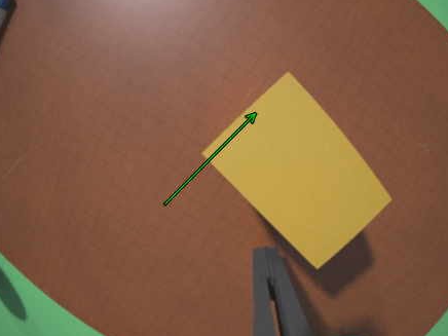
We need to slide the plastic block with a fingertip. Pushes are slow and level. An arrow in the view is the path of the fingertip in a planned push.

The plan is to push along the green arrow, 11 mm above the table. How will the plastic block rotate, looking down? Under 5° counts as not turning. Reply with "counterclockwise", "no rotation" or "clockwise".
clockwise
